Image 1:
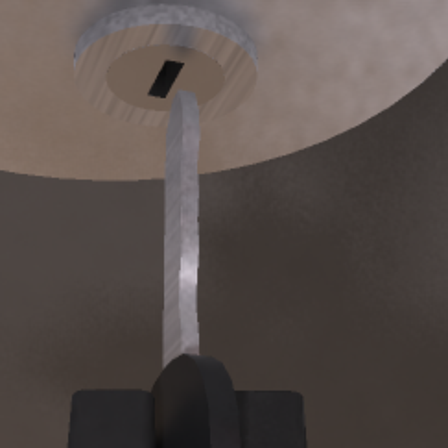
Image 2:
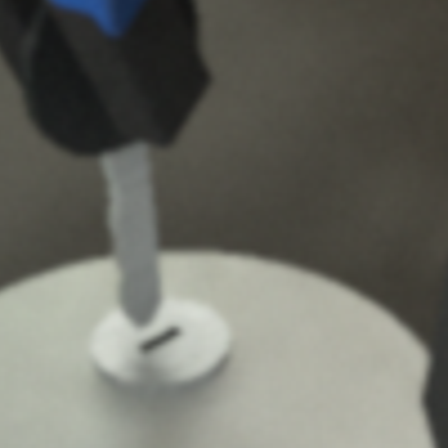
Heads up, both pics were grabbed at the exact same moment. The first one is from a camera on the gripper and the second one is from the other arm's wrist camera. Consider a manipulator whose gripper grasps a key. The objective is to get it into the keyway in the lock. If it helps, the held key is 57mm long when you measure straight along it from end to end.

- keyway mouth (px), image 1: [165, 79]
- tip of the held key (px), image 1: [183, 96]
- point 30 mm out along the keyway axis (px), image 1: [161, 342]
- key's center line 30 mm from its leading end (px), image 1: [181, 364]
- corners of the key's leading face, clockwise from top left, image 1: [178, 89], [194, 92], [188, 102], [172, 99]
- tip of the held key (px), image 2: [141, 324]
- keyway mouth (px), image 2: [160, 339]
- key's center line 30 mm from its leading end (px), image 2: [121, 144]
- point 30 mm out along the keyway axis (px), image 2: [142, 161]
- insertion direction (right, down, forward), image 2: [0.12, 0.89, 0.45]
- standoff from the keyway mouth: 3 mm
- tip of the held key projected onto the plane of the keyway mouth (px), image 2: [143, 340]
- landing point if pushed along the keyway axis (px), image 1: [183, 71]
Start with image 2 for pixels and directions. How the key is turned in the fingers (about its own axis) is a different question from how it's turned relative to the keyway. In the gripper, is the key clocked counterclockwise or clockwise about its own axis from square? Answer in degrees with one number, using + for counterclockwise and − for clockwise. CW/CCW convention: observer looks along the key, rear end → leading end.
-17.8
